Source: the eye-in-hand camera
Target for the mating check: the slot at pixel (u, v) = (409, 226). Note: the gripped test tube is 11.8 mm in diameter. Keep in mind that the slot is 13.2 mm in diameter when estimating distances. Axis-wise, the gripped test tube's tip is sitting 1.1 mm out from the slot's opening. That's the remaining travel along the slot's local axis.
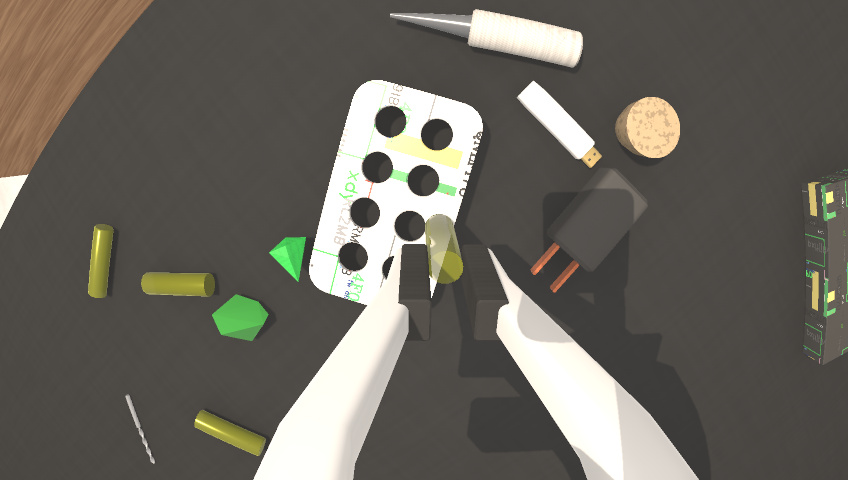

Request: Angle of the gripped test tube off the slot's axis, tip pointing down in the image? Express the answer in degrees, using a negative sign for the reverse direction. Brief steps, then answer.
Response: Tip at [439, 226]
30 mm back along its center line: [443, 254]
If it were straight, that would be at [438, 240]
The difference has a component of 14.5 px down in the image
At about 2.8 px/mm, that's 14.5 / 2.8 = 5.2 mm
Its back end leans asin(5.2 / 30) = 10° that way, so its tip points up in the image
Answer: -10
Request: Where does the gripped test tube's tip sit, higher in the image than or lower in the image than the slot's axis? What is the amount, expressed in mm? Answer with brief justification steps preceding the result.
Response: Tip at [439, 226], slot at [409, 226]
Gap along the axis ≈ 1.1 mm
Pushed straight in, it lands at [439, 226]
Its miss has a component of 0.5 px up in the image
Scale that way ≈ 2.37 px/mm
Offset = 0.5 / 2.37 = 0.2 mm
Answer: Higher, 0.2 mm
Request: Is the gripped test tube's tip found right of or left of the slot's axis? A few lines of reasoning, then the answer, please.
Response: Tip at [439, 226], slot at [409, 226]
Gap along the axis ≈ 1.1 mm
Pushed straight in, it lands at [439, 226]
Its miss has a component of 29.2 px right
Scale that way ≈ 2.4 px/mm
Offset = 29.2 / 2.4 = 12.2 mm
Answer: Right
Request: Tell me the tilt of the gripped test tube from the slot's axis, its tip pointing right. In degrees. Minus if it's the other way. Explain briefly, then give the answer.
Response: Tip at [439, 226]
30 mm back along its center line: [443, 254]
If it were straight, that would be at [438, 240]
The difference has a component of 5.5 px right
At about 2.86 px/mm, that's 5.5 / 2.86 = 1.9 mm
Its back end leans asin(1.9 / 30) = 4° that way, so its tip points left
Answer: -4
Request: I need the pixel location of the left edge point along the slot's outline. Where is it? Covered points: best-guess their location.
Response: [394, 226]
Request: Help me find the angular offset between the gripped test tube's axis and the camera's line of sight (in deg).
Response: 19°
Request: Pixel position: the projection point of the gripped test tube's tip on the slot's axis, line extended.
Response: [409, 227]
